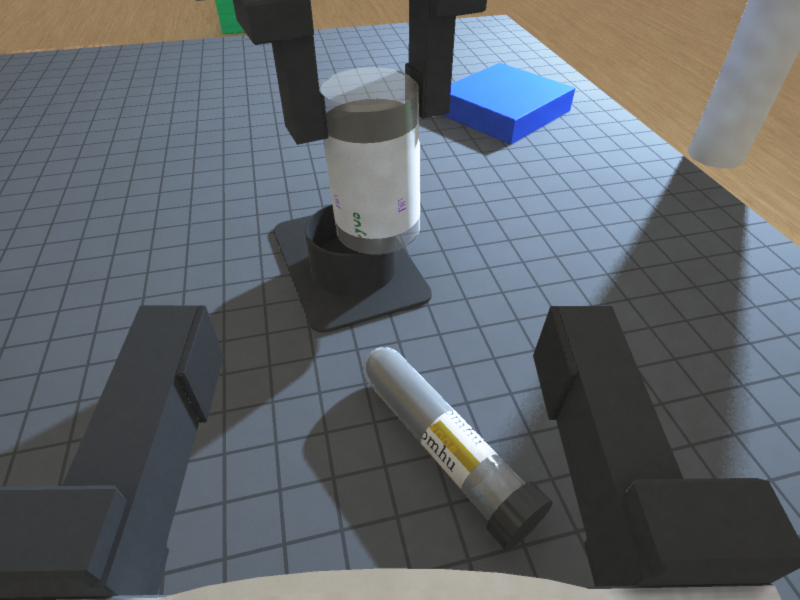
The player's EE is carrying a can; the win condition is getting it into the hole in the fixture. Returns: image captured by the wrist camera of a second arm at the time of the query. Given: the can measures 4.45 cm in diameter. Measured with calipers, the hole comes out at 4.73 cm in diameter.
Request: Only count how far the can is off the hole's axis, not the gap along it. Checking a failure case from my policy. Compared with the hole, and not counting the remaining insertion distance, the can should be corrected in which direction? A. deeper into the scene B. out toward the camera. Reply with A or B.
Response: A
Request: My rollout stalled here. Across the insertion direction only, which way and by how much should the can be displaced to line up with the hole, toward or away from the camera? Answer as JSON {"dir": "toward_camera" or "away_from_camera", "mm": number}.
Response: {"dir": "away_from_camera", "mm": 8.3}
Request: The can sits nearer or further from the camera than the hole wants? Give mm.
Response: Nearer, 8.3 mm.
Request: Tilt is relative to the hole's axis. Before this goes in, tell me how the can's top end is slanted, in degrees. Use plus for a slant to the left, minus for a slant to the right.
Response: +2°
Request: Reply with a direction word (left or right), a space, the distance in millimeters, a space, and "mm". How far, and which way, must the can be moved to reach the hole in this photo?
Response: left 15.1 mm
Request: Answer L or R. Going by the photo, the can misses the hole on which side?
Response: R
